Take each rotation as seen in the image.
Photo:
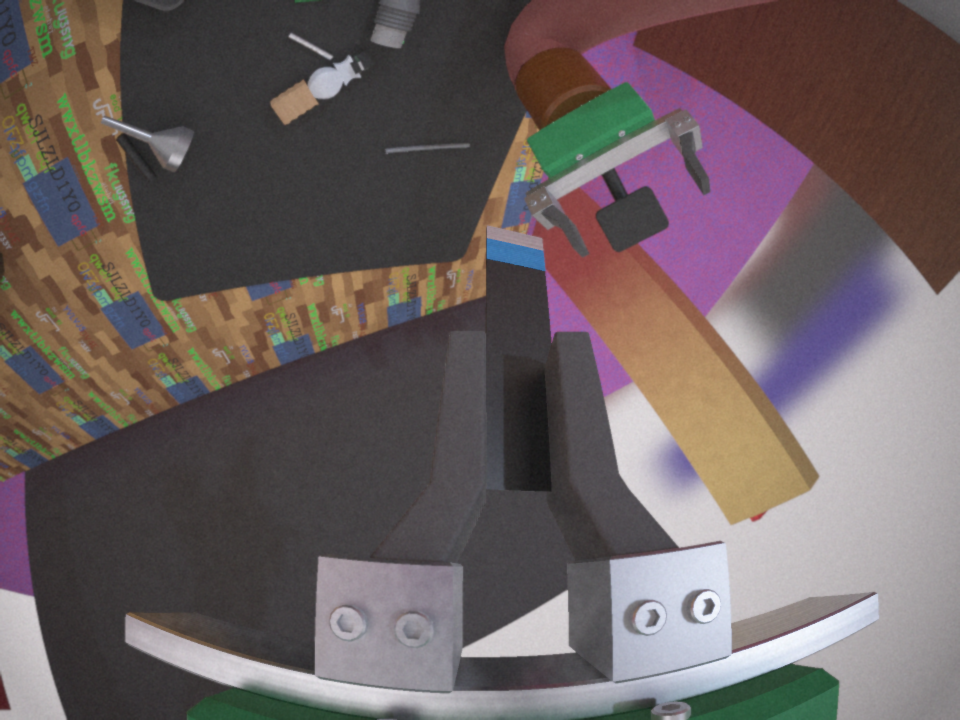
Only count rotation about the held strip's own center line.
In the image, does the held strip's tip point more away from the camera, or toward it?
away
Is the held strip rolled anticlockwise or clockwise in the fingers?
clockwise
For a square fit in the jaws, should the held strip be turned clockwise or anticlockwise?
anticlockwise
